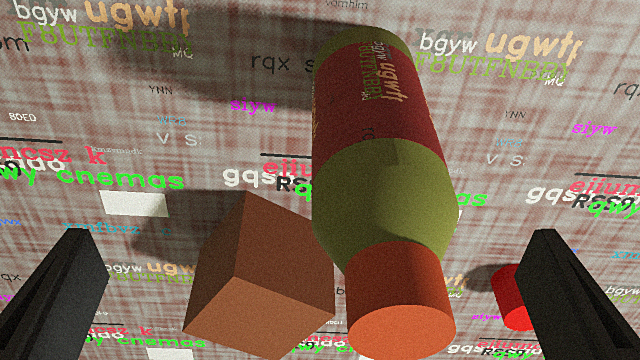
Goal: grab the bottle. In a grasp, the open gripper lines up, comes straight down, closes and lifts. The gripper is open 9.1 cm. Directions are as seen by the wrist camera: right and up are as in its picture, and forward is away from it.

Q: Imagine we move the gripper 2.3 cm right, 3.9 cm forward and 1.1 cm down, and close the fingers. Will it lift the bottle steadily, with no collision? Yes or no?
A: Yes
